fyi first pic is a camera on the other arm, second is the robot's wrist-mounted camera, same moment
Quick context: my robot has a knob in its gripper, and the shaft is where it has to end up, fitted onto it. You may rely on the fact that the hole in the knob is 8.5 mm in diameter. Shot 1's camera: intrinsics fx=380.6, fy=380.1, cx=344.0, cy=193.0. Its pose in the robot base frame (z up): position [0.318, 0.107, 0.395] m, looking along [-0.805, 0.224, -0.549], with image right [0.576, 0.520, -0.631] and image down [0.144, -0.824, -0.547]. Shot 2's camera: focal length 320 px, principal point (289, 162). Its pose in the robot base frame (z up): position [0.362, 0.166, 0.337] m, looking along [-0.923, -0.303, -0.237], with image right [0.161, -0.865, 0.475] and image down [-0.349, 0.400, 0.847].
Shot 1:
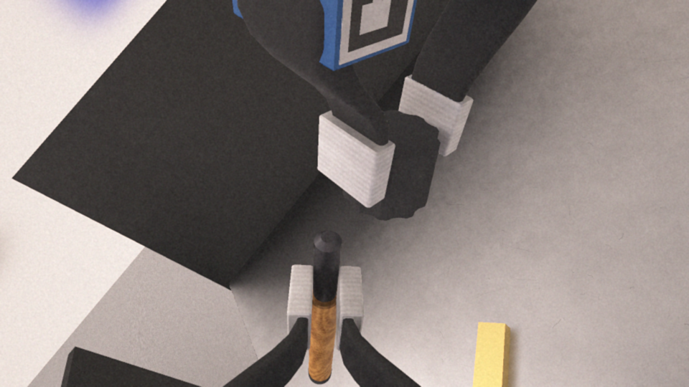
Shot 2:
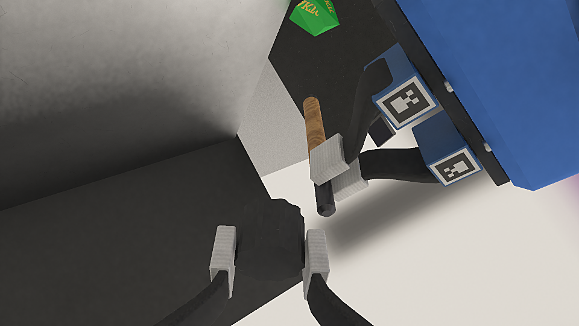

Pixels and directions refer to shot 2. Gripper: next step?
Tilt the knob's rear end 2° right and 4° towards the camera, pivoting on its leading end. Shift the knob 23.3 mm right and 3.6 mm away from the camera. Then slide it straight on.
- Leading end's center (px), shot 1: (384, 191)
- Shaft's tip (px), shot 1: (328, 236)
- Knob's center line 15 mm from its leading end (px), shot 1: (390, 151)
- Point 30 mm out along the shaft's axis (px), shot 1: (333, 155)
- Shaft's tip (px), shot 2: (327, 213)
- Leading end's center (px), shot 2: (272, 217)
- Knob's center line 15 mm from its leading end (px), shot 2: (270, 249)
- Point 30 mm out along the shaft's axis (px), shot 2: (336, 276)
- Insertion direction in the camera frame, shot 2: [-0.02, -0.63, 0.77]
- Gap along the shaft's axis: 3.8 mm
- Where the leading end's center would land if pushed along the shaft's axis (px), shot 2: (272, 211)
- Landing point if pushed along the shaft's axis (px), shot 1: (383, 200)

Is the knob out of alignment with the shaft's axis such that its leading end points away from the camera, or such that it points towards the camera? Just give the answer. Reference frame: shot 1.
Towards
